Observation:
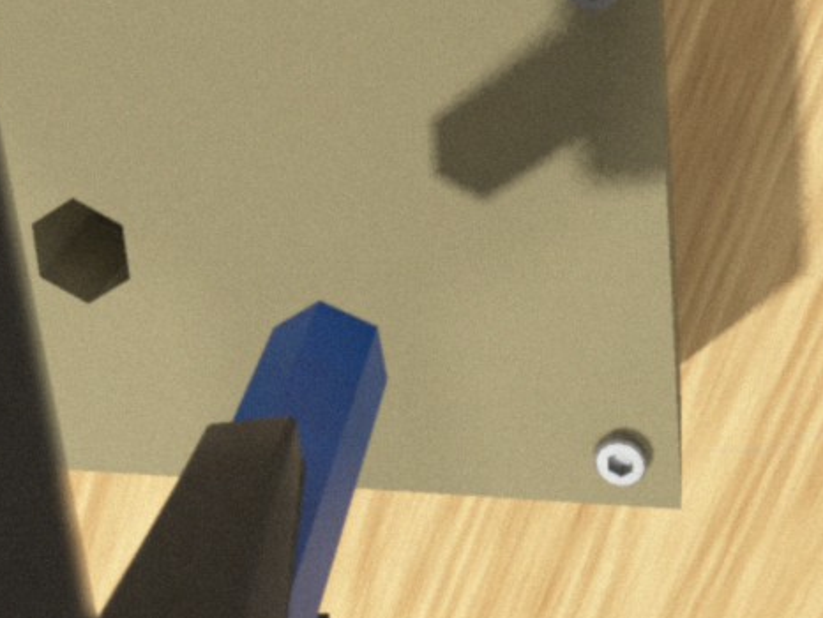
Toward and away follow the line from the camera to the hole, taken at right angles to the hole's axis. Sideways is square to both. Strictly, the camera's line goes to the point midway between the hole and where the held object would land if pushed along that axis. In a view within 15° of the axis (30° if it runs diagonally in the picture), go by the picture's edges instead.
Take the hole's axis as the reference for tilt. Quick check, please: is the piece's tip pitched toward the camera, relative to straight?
Yes
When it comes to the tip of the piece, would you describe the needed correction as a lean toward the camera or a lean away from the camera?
Away
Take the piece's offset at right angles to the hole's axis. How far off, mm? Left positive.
-23.9 mm
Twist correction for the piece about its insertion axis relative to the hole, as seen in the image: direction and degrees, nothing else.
clockwise 3°
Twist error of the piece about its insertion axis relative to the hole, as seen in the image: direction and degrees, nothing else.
counterclockwise 3°
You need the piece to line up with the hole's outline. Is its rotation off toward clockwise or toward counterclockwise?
It's off toward counterclockwise.
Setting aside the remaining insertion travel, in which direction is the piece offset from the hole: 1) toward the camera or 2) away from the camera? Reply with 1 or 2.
1
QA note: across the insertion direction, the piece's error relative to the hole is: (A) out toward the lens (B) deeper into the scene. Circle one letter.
A
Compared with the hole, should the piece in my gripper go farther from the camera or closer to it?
It should go farther from the camera.
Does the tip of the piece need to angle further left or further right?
Further right
